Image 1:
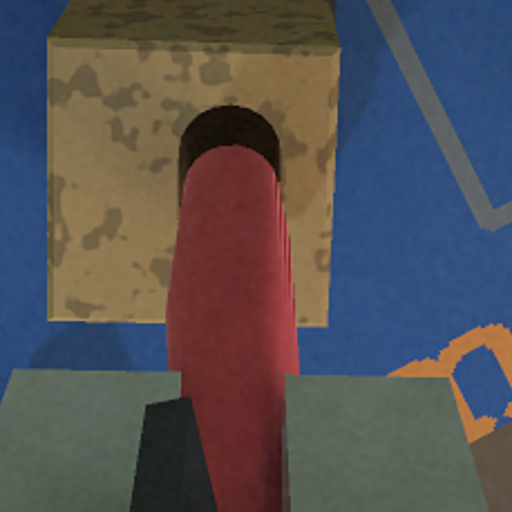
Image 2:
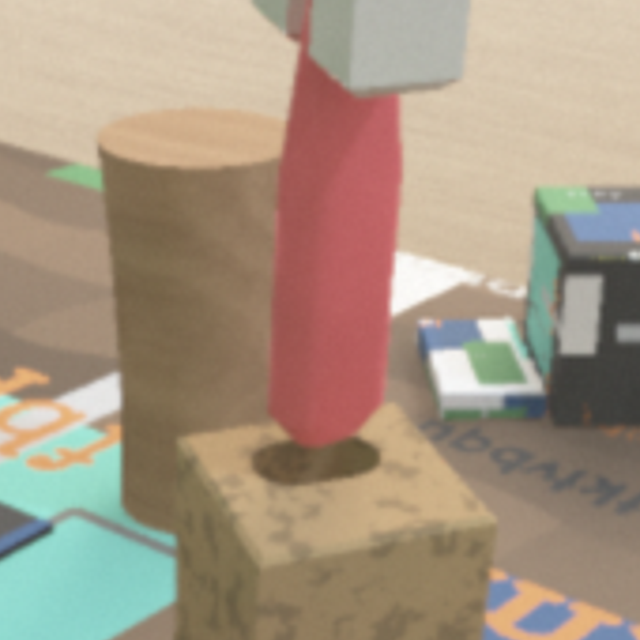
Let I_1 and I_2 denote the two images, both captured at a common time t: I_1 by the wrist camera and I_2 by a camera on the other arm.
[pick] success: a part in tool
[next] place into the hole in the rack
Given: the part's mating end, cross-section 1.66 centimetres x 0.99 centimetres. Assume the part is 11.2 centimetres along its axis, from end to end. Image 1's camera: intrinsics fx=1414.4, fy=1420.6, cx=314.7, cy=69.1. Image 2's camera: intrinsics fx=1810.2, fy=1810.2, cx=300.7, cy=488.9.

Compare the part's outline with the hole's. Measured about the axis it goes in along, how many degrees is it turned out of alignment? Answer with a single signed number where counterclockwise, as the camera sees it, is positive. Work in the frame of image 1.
+14 degrees

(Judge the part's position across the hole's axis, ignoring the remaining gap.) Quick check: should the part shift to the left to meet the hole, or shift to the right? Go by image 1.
It should shift to the left.

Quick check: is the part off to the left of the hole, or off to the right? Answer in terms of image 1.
It's off to the right.

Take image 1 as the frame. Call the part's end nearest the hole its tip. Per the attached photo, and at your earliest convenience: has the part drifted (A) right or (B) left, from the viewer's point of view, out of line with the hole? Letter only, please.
A

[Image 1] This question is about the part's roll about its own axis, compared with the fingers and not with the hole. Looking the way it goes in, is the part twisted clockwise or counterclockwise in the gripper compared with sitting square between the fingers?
It's twisted counterclockwise in the gripper.

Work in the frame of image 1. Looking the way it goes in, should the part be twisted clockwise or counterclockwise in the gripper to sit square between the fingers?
It should be twisted clockwise in the gripper.

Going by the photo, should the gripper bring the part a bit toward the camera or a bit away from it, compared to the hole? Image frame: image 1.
A bit toward the camera, 1.4 mm.

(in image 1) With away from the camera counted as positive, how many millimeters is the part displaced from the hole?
1.4 mm

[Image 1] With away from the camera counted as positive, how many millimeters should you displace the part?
-1.4 mm
